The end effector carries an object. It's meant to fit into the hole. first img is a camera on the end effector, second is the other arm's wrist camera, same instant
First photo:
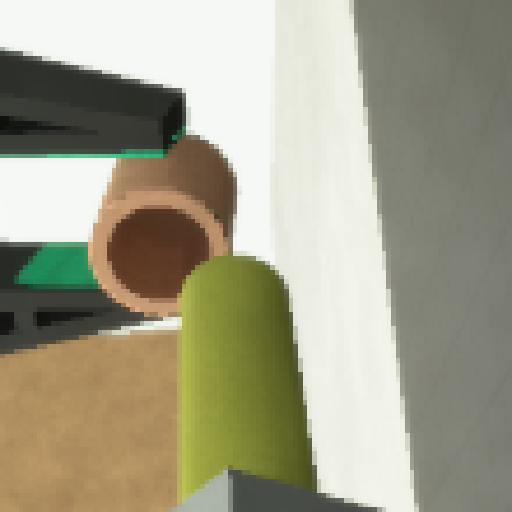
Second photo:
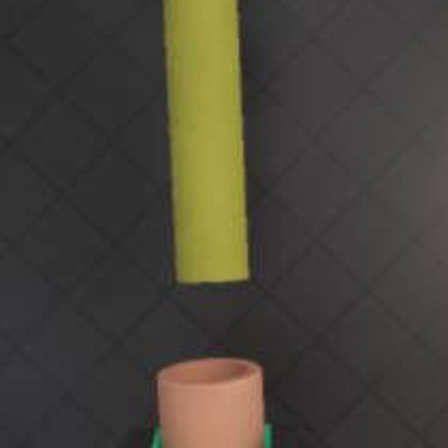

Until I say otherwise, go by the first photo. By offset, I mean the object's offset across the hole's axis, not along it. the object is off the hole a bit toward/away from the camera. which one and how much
toward, 2.4 mm

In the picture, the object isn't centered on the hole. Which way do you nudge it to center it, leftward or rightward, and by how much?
Leftward, 11.0 mm

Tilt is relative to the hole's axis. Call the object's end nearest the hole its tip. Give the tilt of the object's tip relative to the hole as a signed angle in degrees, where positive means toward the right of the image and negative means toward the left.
-5°
